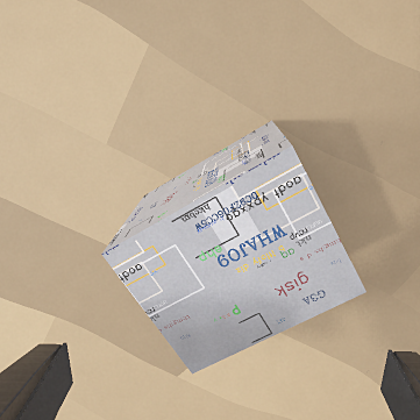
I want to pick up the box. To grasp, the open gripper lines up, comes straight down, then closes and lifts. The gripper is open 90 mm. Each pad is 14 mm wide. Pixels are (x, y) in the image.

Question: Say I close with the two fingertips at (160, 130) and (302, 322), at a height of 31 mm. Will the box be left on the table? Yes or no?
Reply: No
